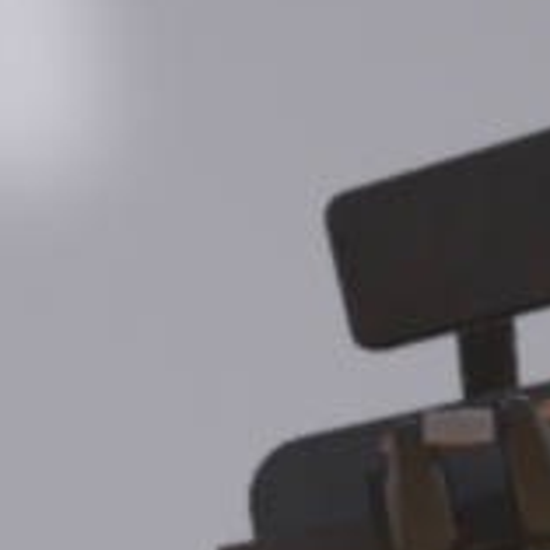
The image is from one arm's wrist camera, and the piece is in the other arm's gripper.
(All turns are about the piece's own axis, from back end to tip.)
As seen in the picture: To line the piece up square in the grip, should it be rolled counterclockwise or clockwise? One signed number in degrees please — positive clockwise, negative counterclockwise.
-11
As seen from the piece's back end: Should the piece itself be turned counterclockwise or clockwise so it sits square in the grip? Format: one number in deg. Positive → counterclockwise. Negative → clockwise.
-11
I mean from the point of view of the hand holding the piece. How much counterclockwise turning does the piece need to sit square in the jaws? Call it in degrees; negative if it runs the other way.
-11
